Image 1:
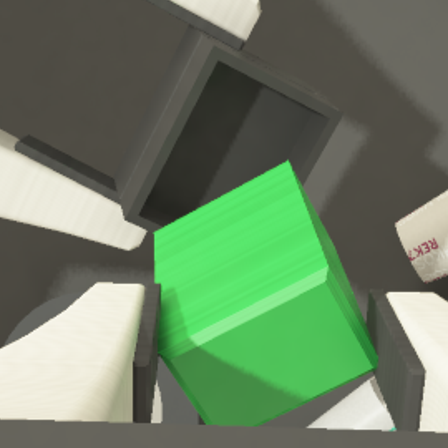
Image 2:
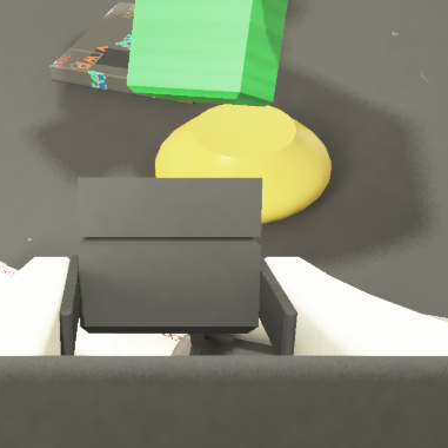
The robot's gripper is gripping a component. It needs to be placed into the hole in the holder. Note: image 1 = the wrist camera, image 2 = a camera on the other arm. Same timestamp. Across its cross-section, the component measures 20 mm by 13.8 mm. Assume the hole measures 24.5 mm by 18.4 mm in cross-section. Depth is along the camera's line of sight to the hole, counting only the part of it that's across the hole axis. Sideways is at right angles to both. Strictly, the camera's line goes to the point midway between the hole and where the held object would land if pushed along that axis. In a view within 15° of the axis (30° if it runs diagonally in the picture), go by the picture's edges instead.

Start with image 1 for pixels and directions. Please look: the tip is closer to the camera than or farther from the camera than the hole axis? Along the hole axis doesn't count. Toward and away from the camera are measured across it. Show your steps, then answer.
Image 1: tip at (243, 236), hole at (233, 167)
Image 2: tip at (199, 99), hole at (165, 177)
Let g be the gap along the axis, d the offset away from image 1's camera, and s the offset to the right in image 1
s ≈ -3.6 mm
In image 1 it looks 8.4 mm out along the axis: 0.32 g + 0.95 d + 0.04 s = 8.4
In image 2 it looks 12.6 mm out along the axis: 1.0 g = 12.6
Solving: g = 12.6 mm, d = 4.7 mm
=> farther
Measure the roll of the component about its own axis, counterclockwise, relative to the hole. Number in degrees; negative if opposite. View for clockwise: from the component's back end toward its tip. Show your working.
Across its tip, its midline runs from (185, 266) to (304, 204)
Matched to the hole, that would run from (211, 289) to (278, 179)
So it's rolled about 33° clockwise
=> -33
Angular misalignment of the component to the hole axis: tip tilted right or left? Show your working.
Tip at (243, 236)
30 mm back along its center line: (268, 348)
If it were straight, that would be at (296, 329)
The difference has a component of 33.2 px left
At about 9.28 px/mm, that's 33.2 / 9.28 = 3.6 mm
Its back end leans asin(3.6 / 30) = 7° that way, so its tip points right
=> right
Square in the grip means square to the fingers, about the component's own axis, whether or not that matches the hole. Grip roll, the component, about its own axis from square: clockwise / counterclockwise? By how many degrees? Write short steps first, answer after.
Across its tip, its midline runs from (185, 266) to (304, 204)
Square in the fingers, that would run from (176, 235) to (310, 236)
So it's rolled about 31° counterclockwise
=> 31° counterclockwise
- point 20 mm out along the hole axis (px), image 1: (261, 211)
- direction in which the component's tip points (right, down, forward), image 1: [-0.04, -0.49, 0.87]
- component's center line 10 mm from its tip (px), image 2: (207, 35)
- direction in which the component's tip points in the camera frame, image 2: [-0.11, 0.98, 0.19]
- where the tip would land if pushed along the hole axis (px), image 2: (198, 177)
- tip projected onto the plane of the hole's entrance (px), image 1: (227, 207)
